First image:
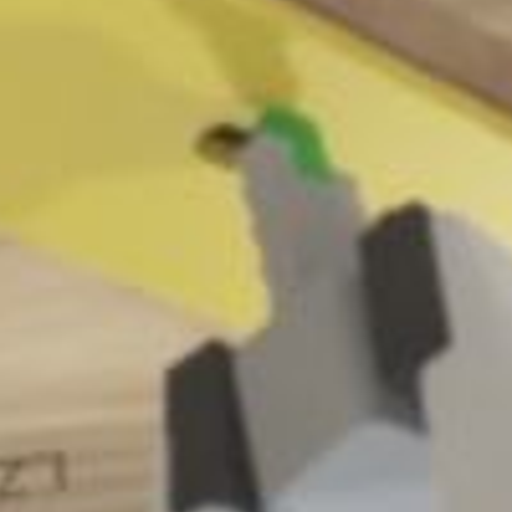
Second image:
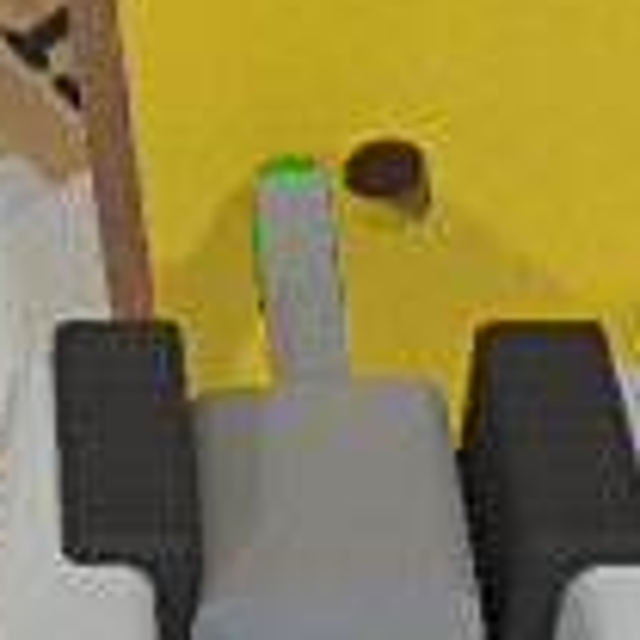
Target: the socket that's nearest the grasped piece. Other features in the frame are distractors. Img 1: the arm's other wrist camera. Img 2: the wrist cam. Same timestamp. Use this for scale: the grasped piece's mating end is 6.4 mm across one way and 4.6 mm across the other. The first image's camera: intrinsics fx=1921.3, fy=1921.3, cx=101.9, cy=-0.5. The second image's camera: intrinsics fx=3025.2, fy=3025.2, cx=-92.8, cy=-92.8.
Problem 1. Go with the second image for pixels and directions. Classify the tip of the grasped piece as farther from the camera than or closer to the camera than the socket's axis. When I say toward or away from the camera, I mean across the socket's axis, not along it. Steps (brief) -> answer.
The second image: tip at (289, 198), socket at (387, 187)
The first image: tip at (285, 128), socket at (230, 148)
Let g be the gap along the axis, d the offset away from the second image's camera, and s the offset to the right in the second image
s ≈ -5.6 mm
In the second image it looks -0.4 mm out along the axis: 0.6 g + 0.8 d + 0.02 s = -0.4
In the first image it looks -0.7 mm out along the axis: 0.72 g - 0.47 d + 0.52 s = -0.7
Solving: g = 1.9 mm, d = -1.8 mm
So: Closer
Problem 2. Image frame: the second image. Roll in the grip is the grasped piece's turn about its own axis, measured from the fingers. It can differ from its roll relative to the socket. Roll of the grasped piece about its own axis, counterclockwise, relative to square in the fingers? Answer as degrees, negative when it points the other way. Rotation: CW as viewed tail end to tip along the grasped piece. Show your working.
Across its tip, its midline runs from (249, 201) to (329, 195)
Square in the fingers, that would run from (249, 197) to (329, 199)
So it's rolled about 7° counterclockwise
So: +7
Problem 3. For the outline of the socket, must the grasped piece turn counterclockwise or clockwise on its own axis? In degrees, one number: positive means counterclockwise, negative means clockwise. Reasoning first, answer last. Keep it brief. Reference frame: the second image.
Across its tip, its midline runs from (249, 201) to (329, 195)
Matched to the socket, that would run from (249, 201) to (329, 194)
So it's rolled about 1° clockwise
So: +1
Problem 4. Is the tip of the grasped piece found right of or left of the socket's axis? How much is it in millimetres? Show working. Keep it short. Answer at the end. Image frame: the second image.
Tip at (289, 198), socket at (387, 187)
Gap along the axis ≈ 1.9 mm
Pushed straight in, it lands at (286, 179)
Its miss has a component of 97.4 px left
Scale that way ≈ 17.35 px/mm
Offset = 97.4 / 17.35 = 5.6 mm
So: Left, 5.6 mm
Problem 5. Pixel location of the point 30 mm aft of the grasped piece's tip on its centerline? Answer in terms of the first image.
(356, 396)
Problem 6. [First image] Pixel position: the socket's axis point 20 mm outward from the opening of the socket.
(264, 319)
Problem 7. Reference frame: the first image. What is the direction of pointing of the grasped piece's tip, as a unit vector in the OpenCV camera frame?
[-0.11, -0.63, 0.77]
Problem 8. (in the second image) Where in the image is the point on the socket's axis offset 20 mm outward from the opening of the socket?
(433, 412)
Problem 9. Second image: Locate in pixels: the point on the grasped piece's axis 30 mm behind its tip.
(327, 562)
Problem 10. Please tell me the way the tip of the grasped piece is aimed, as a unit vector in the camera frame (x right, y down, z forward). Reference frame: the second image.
[0.05, -0.51, 0.86]
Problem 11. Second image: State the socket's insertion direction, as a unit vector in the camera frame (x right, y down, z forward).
[0.02, -0.51, 0.86]
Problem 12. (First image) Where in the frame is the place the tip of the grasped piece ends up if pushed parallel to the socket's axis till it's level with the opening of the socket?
(282, 114)
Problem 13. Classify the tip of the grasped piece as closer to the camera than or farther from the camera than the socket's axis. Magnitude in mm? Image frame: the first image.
Closer, 2.9 mm
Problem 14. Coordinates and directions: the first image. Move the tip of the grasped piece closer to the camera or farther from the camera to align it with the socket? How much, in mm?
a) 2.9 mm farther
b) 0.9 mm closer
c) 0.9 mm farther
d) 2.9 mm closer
a
